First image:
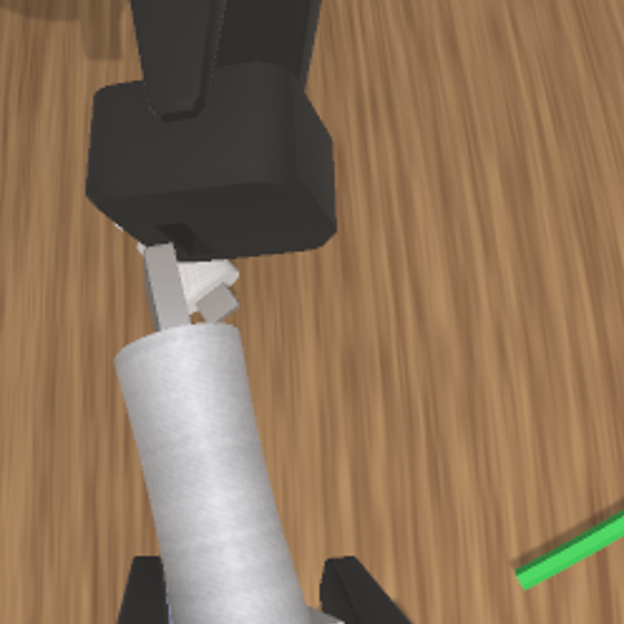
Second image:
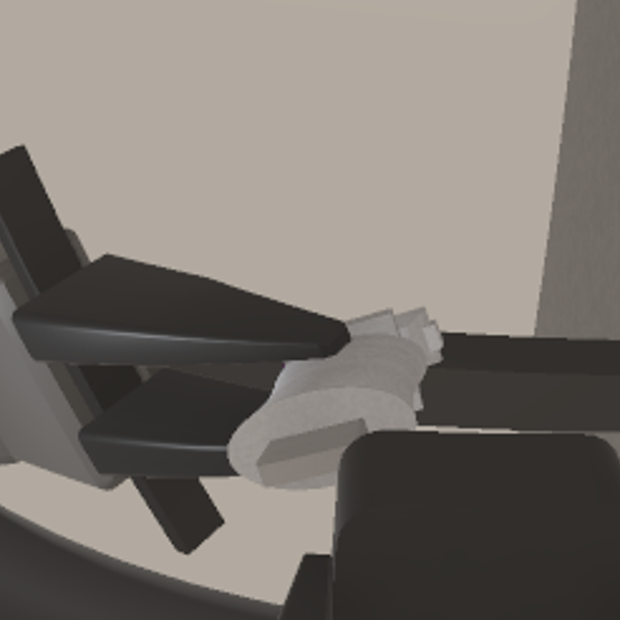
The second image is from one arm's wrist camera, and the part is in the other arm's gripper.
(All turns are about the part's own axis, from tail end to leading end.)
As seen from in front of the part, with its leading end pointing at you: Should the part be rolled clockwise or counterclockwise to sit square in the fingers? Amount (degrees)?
Counterclockwise, 4°
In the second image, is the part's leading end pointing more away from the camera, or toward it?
Toward
